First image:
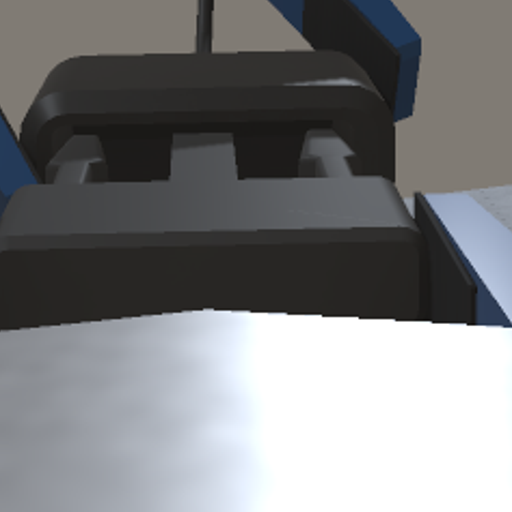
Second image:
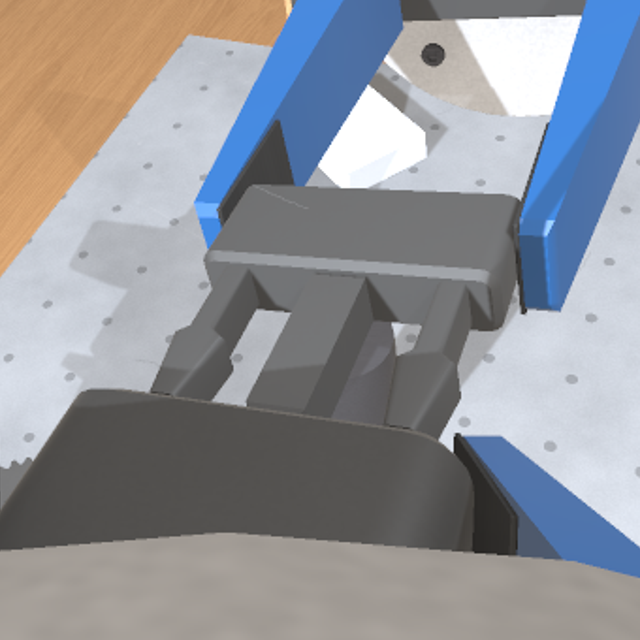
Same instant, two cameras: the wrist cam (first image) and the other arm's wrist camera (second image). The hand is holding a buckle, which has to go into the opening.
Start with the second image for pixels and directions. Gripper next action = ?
It's lined up and straight, so push it straight in.
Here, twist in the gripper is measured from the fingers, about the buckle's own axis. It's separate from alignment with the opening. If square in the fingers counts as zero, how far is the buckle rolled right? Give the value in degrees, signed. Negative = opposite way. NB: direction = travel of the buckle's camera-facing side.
0
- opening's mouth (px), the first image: (203, 155)
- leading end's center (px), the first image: (203, 159)
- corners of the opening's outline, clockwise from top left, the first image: (51, 126), (353, 119), (353, 183), (54, 190)
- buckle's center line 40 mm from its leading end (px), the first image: (206, 283)
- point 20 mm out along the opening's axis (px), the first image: (204, 206)
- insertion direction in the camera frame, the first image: [0.00, -0.15, 0.99]
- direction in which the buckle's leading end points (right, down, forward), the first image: [0.00, -0.15, 0.99]
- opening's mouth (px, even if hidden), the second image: (272, 444)
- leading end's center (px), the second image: (279, 430)
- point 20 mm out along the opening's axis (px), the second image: (329, 325)
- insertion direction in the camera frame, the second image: [-0.38, 0.63, -0.68]
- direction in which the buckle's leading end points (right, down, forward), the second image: [-0.38, 0.63, -0.68]
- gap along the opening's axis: 2 mm
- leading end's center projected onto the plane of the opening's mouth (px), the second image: (272, 444)
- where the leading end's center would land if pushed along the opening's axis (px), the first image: (203, 155)
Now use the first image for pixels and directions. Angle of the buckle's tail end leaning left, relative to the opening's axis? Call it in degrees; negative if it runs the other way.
0
